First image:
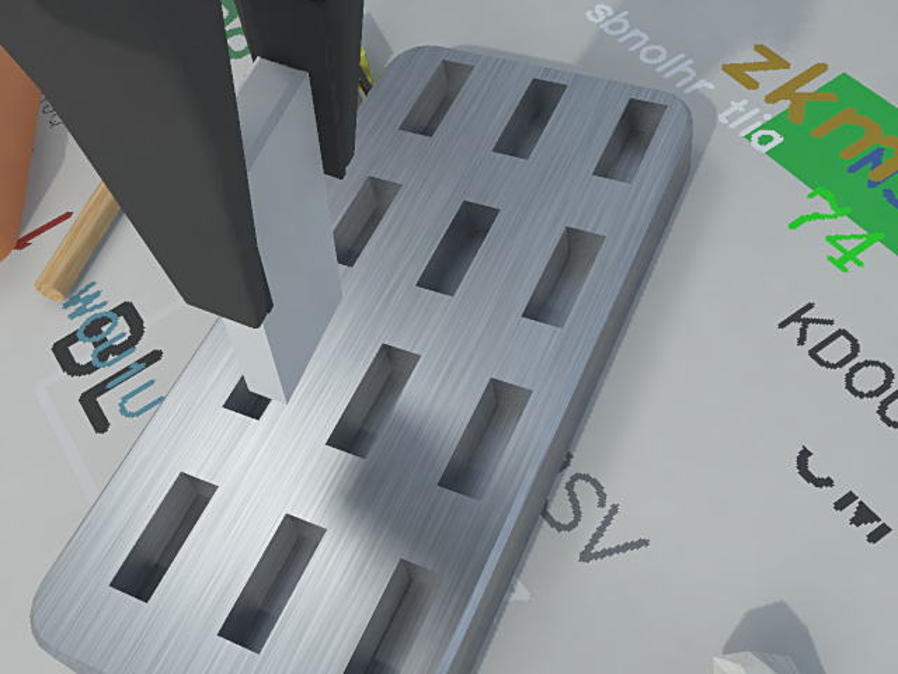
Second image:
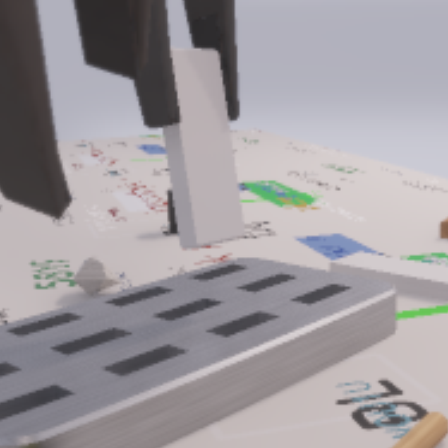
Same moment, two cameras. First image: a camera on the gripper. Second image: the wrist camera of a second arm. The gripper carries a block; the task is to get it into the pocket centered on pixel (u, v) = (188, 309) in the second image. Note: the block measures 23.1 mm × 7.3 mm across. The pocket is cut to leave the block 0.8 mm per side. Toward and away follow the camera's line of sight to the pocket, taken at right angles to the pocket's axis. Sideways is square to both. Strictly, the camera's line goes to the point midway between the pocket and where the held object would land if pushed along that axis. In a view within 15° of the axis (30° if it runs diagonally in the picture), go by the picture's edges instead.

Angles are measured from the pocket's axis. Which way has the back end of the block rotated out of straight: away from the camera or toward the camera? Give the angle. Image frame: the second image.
Away from the camera, 10°
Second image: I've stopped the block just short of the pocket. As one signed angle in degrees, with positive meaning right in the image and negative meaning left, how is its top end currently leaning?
-6°
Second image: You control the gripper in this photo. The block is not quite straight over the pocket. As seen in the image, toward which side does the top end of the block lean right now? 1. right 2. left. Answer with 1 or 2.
2
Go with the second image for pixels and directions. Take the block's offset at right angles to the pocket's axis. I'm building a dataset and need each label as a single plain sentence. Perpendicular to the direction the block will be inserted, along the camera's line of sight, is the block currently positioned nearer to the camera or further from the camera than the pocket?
It is positioned nearer to the camera.
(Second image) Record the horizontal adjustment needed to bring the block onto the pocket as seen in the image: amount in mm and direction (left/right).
9 mm left
